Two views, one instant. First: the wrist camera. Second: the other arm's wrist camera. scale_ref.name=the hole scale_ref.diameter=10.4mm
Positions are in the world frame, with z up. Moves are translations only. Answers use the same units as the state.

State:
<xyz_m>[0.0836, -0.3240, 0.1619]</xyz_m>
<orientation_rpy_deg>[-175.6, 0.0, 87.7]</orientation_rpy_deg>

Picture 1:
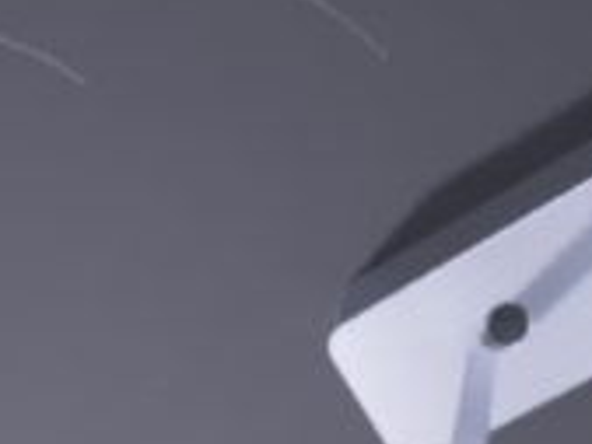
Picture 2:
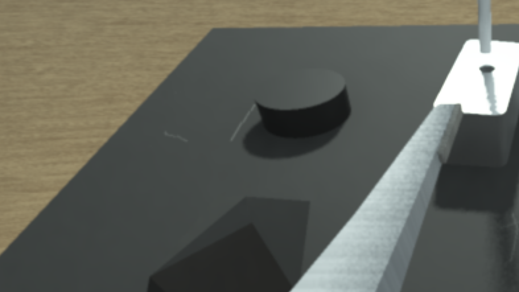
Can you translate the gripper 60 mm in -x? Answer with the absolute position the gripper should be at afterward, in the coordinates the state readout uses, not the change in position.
[0.0236, -0.3240, 0.1619]
